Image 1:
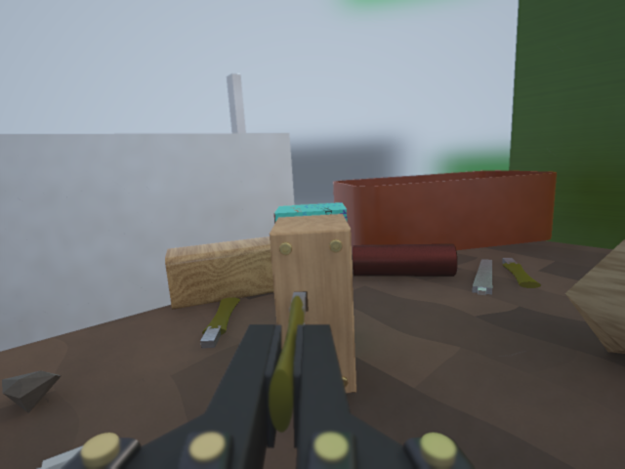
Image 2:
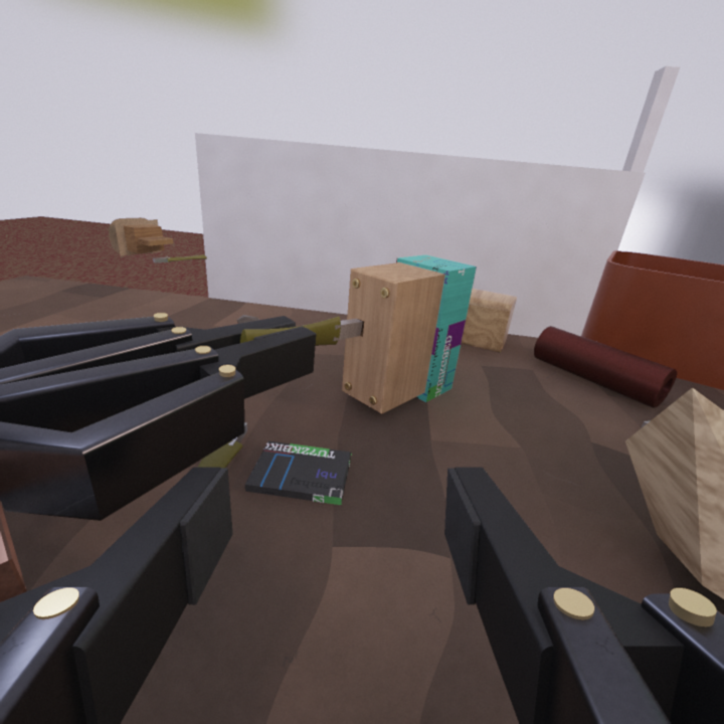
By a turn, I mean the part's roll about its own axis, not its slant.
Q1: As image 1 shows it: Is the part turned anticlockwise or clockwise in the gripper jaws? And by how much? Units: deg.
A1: 0 deg

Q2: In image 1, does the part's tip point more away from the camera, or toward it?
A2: away

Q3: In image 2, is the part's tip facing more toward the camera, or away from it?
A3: away

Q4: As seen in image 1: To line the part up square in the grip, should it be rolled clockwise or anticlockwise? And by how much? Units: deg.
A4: 0 deg
